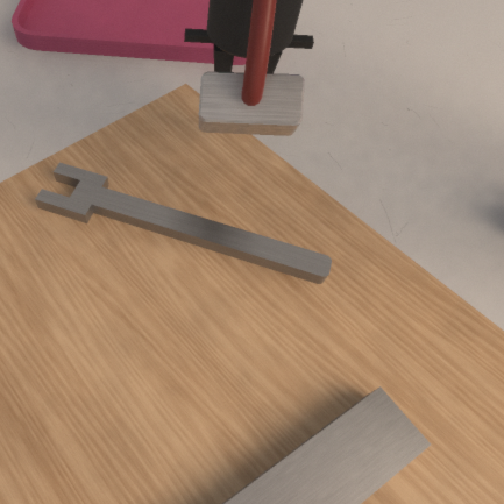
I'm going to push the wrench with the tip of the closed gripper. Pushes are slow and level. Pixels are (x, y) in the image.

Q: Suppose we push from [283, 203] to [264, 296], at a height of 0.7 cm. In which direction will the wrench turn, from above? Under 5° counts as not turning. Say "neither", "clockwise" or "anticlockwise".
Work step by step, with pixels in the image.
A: In the image, it goes mostly down.
The center of mass is at [167, 221].
The push's line passes right of the center of mass.
Pushing down, right of the center of mass, turns it clockwise.
Answer: clockwise
